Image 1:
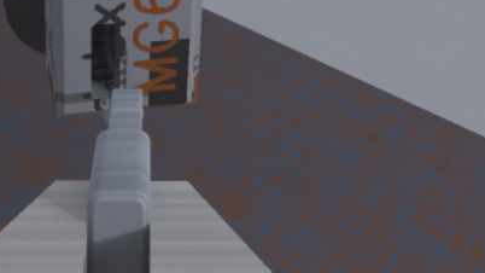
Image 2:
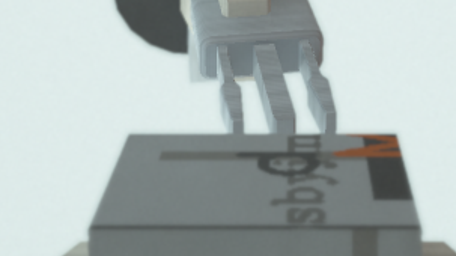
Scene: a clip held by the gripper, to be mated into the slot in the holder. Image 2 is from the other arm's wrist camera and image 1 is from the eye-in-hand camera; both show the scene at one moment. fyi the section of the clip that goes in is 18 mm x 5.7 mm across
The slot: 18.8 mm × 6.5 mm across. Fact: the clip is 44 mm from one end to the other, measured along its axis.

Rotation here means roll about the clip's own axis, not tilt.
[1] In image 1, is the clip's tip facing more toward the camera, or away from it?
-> Away

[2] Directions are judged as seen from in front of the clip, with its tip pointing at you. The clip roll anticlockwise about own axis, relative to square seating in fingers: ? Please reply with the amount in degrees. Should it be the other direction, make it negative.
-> 0
